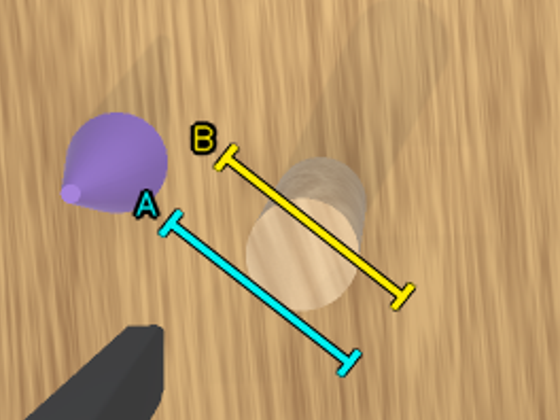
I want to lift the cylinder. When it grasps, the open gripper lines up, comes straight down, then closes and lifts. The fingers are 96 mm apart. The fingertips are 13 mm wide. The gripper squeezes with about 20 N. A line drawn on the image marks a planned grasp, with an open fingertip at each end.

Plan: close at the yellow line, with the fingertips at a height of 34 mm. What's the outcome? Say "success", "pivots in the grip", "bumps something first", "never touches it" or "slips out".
success
